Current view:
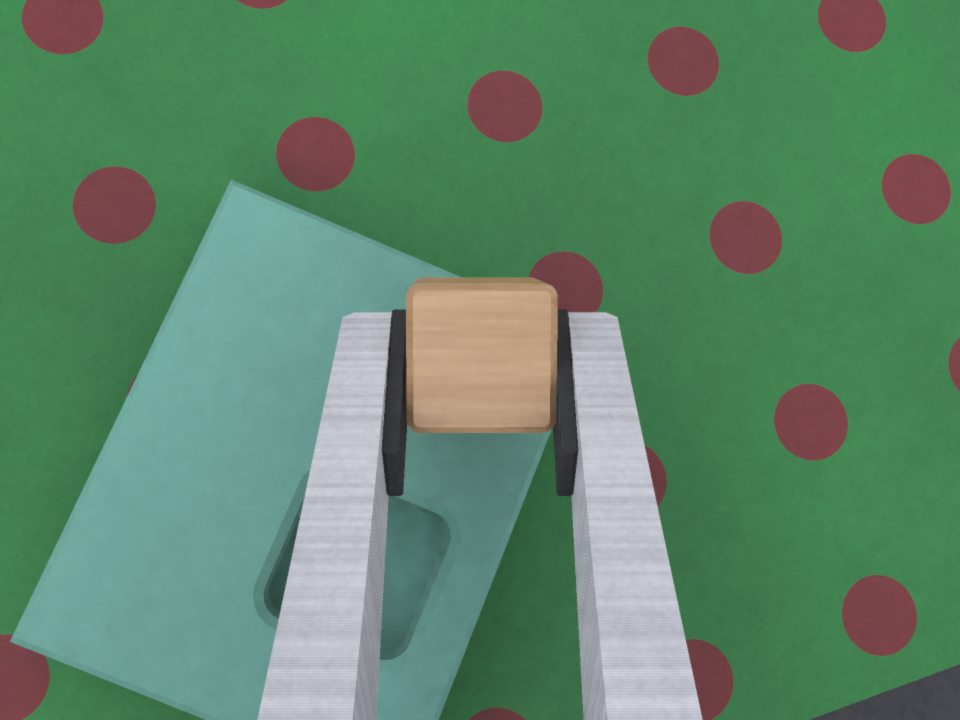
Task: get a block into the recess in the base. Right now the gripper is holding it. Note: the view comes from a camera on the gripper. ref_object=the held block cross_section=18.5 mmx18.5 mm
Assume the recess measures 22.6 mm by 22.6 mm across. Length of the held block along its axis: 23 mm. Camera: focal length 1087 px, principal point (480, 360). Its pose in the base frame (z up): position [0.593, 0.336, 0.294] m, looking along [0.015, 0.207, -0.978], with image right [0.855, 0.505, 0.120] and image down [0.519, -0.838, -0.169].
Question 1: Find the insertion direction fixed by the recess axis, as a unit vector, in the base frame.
[0.00, 0.00, -1.00]
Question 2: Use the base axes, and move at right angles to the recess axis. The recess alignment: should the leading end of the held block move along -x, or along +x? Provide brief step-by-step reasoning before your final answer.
Move right ≈ -16.2 mm, along [0.86, 0.51, 0.00]
Move down in the image ≈ 31.6 mm, along [0.51, -0.86, 0.00]
x: -16.2 × 0.86 + 31.6 × 0.51 = 2.2 mm
Final answer: +x
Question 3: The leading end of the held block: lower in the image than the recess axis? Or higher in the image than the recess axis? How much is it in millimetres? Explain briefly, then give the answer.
Leading end at (477, 341), recess at (358, 565)
Gap along the axis ≈ 9.6 mm
Pushed straight in, it lands at (469, 353)
Its miss has a component of 212.4 px up in the image
Scale that way ≈ 6.73 px/mm
Offset = 212.4 / 6.73 = 31.6 mm
Final answer: Higher, 31.6 mm
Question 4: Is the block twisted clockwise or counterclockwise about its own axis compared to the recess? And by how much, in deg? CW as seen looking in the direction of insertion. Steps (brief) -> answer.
Across its leading end, its midline runs from (418, 341) to (535, 342)
Matched to the recess, that would run from (423, 319) to (530, 364)
So it's rolled about 23° counterclockwise
Final answer: Counterclockwise, 23°
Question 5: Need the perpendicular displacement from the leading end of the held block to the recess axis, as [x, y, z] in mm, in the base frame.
[2.1, -35.4, 0.0]
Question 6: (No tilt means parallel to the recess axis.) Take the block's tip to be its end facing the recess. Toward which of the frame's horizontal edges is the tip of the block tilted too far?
Toward the top edge
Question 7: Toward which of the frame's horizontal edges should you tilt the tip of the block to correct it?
Toward the bottom edge
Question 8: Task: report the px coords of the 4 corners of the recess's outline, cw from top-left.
(317, 463), (459, 522), (400, 669), (254, 609)
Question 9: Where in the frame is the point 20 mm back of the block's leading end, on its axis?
(481, 356)
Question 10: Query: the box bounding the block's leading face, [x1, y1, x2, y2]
[418, 283, 535, 399]
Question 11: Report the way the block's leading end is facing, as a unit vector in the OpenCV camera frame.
[-0.03, -0.11, 0.99]
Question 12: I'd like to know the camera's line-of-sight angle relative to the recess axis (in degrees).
1°
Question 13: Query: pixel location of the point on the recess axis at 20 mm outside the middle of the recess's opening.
(360, 567)
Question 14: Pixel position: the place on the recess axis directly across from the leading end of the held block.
(359, 566)
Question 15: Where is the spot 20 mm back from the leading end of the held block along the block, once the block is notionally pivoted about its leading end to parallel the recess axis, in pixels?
(495, 312)
